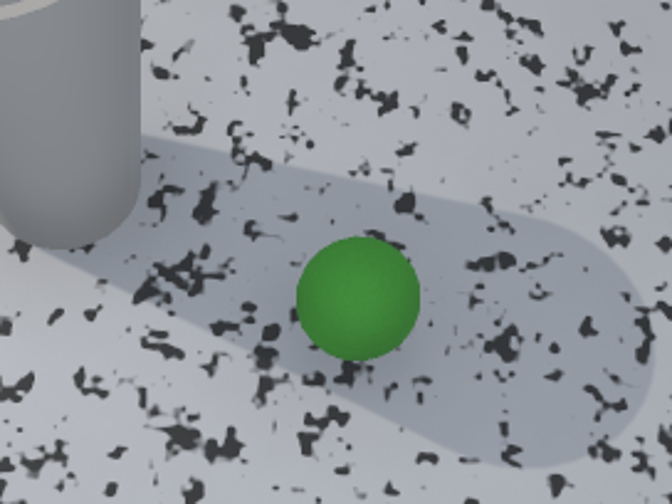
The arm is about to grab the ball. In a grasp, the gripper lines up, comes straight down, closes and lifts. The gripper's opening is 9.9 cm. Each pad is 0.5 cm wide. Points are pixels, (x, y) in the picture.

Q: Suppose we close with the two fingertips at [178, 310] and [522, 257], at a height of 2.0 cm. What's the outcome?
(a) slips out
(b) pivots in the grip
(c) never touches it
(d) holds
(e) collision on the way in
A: d
